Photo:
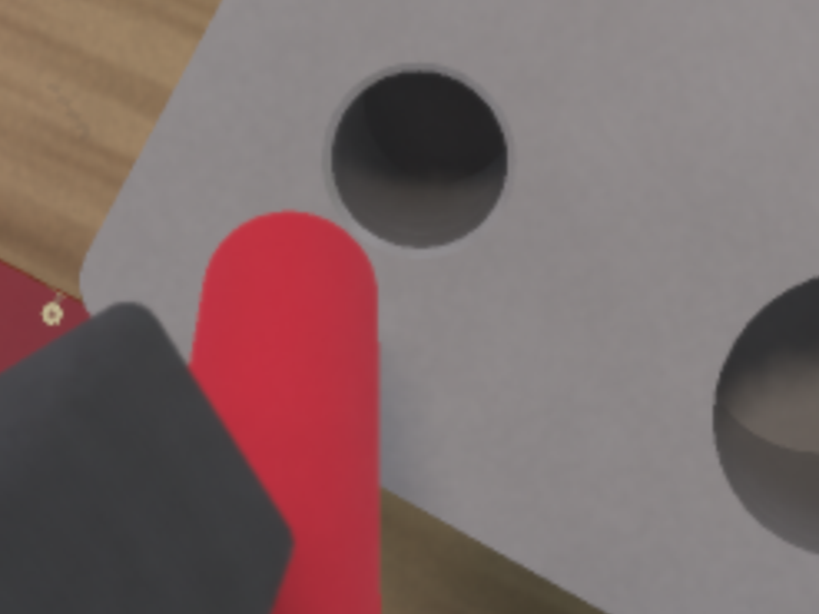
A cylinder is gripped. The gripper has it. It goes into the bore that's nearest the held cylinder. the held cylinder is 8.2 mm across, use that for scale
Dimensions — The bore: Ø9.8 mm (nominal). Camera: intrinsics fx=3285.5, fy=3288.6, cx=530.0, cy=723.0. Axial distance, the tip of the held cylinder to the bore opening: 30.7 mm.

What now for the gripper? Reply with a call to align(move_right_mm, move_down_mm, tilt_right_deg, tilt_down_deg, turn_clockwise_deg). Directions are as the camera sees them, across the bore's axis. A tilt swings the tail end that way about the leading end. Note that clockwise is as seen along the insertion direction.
align(4.5, -2.5, -3, -7, 0)
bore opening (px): (419, 161)
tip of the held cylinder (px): (290, 297)
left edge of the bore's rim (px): (330, 161)
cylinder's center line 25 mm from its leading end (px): (276, 477)
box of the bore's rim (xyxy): [331, 72, 506, 249]
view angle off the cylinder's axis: 16 deg
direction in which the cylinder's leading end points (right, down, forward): [-0.04, -0.40, 0.91]
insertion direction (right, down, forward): [0.02, -0.29, 0.96]
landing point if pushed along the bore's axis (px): (338, 206)
